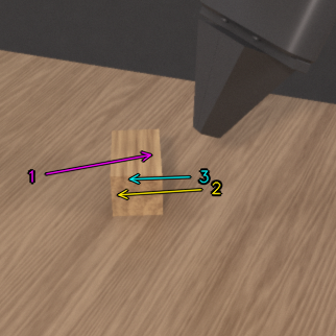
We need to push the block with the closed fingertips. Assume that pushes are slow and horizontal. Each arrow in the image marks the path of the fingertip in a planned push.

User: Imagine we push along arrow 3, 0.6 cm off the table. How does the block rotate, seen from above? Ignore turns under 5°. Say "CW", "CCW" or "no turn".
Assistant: CCW
